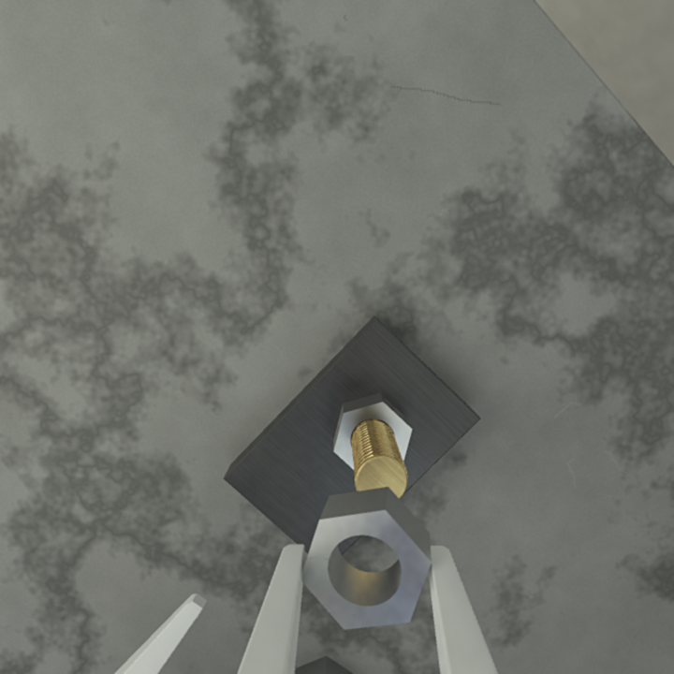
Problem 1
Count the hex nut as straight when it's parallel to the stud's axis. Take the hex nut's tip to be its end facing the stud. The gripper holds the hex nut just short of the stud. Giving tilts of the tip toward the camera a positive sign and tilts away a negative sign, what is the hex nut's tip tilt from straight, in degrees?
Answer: -4°

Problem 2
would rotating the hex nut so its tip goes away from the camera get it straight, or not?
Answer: no

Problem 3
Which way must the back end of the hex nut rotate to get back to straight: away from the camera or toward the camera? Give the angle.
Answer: Away from the camera, 4°

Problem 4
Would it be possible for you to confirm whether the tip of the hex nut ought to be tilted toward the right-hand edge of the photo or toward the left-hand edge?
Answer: It ought to be tilted toward the left-hand edge.

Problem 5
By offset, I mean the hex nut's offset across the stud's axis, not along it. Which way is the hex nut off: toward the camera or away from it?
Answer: Away from the camera, 3.1 mm.

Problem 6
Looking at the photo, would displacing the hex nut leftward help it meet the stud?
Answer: No

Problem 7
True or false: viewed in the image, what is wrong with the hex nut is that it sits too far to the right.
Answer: False
